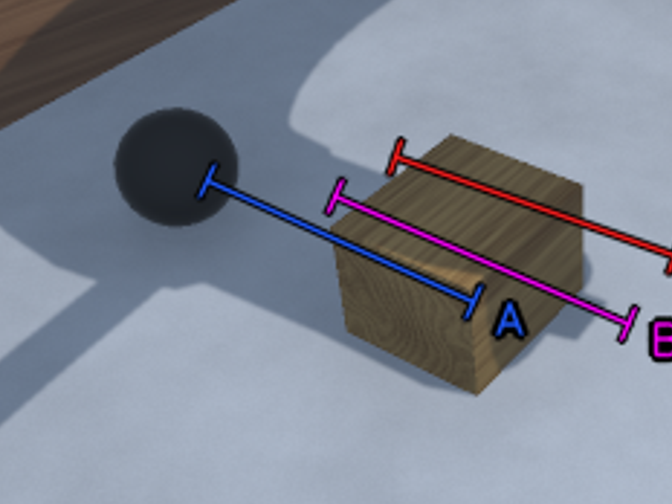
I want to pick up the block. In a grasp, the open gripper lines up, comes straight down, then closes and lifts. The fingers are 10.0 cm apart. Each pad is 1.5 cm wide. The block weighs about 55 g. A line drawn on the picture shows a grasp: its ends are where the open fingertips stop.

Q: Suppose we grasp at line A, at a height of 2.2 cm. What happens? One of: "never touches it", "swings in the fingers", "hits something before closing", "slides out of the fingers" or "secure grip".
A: hits something before closing
